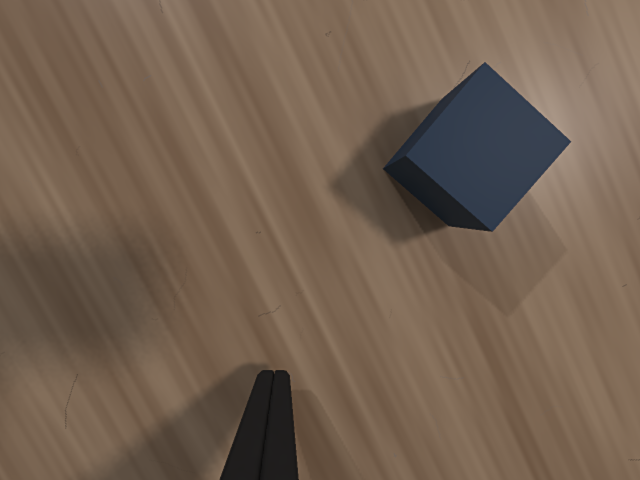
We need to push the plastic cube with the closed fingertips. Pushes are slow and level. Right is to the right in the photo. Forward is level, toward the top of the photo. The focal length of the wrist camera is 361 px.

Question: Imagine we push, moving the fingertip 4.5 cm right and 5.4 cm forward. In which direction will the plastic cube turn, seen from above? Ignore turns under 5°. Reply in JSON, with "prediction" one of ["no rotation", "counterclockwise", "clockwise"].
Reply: {"prediction": "no rotation"}
